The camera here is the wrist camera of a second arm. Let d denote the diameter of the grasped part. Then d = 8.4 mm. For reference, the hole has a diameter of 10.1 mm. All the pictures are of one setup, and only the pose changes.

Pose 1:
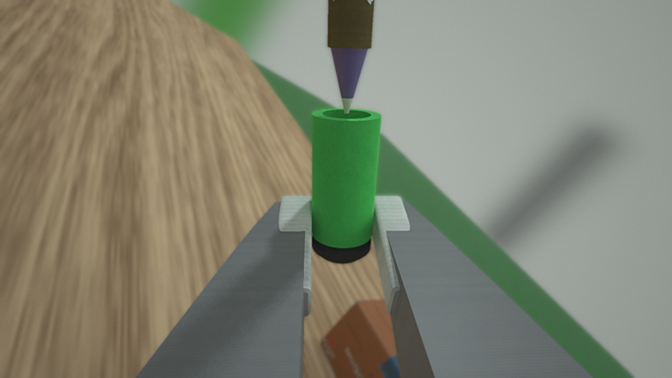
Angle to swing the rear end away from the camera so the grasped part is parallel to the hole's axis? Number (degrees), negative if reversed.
0

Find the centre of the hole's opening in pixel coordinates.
[346, 113]

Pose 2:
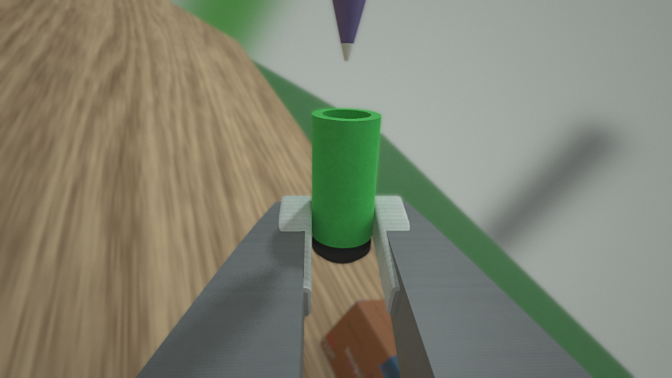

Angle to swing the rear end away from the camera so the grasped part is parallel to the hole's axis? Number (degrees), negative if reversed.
0

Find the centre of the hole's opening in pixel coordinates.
[346, 113]

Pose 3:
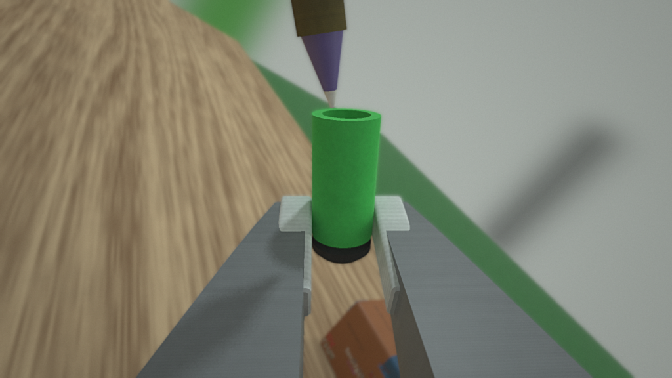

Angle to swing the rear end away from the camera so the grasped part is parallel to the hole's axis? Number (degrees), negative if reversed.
+3

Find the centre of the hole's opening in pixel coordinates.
[346, 113]

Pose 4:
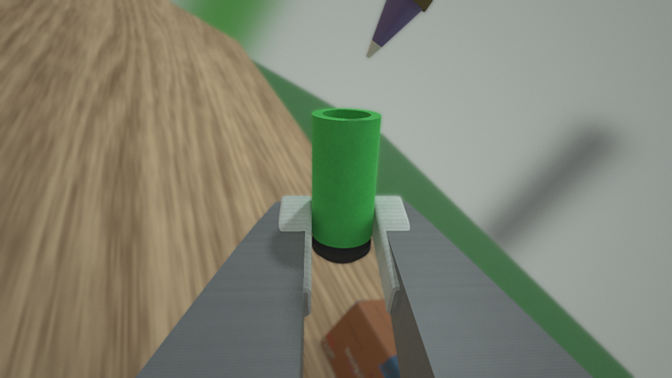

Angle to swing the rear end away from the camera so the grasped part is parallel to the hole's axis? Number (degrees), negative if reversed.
+5

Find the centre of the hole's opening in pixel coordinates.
[346, 113]
